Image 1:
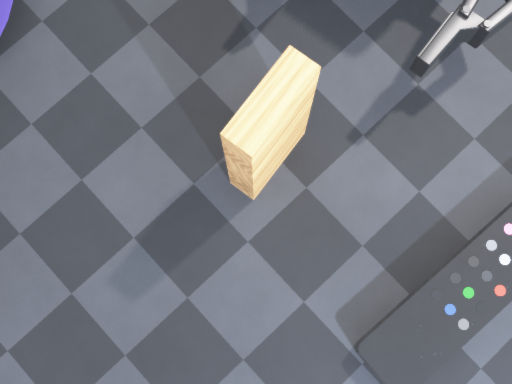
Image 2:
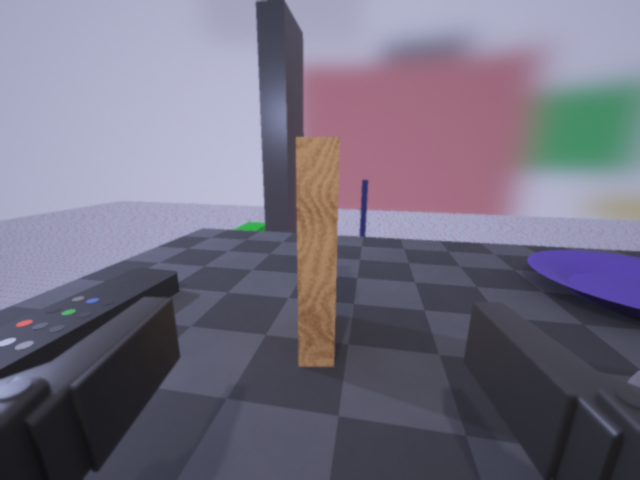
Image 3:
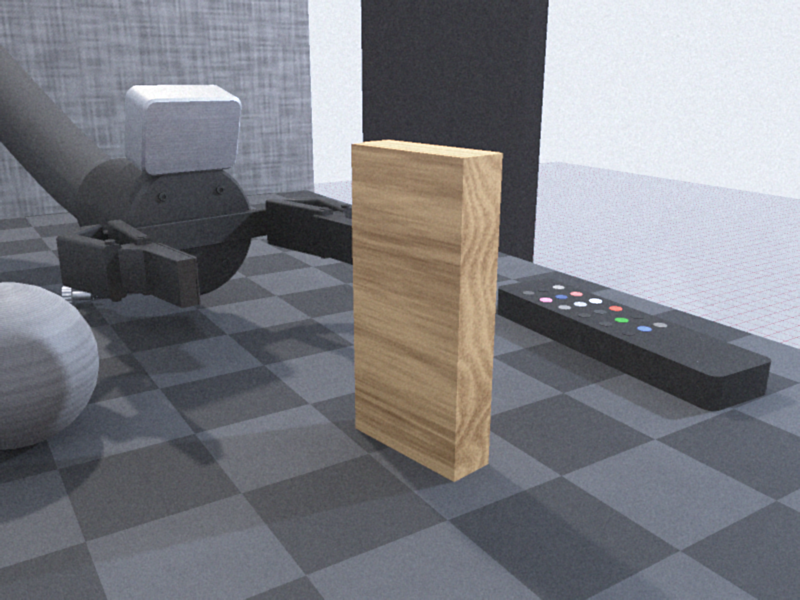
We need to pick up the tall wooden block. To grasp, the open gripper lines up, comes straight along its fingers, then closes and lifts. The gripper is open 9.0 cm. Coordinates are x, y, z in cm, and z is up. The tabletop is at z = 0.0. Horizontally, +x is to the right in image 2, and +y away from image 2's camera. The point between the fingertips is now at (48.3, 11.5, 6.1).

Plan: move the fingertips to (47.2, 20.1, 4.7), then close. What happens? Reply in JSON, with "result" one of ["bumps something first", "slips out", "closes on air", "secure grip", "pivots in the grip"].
{"result": "secure grip"}

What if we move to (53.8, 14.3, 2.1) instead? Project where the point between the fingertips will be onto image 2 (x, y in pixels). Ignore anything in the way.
(446, 374)

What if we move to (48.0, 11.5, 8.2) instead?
(311, 263)
